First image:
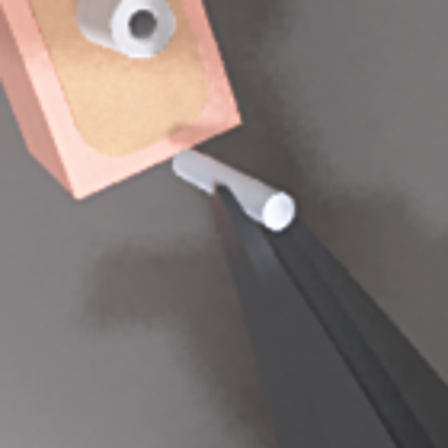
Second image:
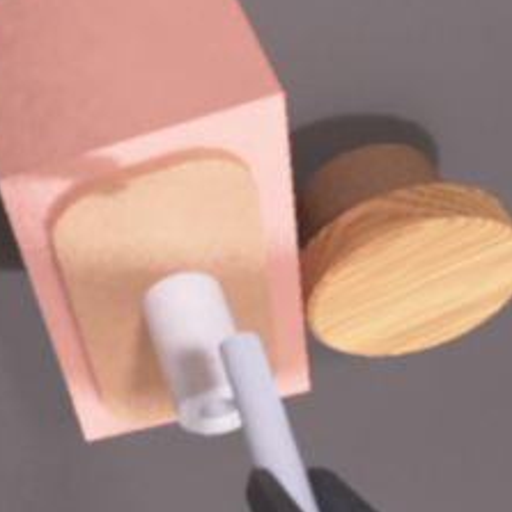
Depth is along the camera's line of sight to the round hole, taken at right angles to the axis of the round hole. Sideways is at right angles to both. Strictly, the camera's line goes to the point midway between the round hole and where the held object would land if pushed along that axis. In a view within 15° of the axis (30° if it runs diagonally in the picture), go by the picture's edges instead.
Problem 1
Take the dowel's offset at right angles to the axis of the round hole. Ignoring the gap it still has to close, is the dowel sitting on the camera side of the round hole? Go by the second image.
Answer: Yes
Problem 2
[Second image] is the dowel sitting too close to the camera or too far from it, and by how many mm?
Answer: too close to the camera, 24.7 mm
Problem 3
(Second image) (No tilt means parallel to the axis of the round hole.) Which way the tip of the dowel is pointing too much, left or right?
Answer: It points too much to the right.
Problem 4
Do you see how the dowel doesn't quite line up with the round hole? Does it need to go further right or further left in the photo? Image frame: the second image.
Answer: It needs to go further left.
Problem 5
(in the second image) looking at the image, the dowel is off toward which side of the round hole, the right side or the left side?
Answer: the right side
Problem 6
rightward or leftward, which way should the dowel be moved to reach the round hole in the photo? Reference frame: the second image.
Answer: leftward
